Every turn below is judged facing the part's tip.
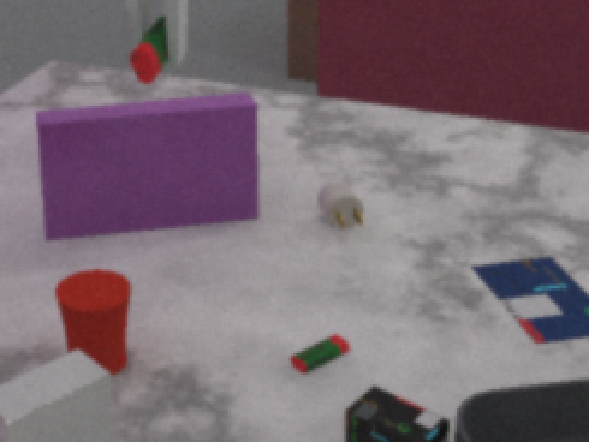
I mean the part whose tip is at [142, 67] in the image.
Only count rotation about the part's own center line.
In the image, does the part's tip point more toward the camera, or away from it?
Toward

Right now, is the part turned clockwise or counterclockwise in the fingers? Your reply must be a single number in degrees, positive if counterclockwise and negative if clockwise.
+18

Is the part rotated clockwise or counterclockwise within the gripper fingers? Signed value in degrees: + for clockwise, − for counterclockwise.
-18
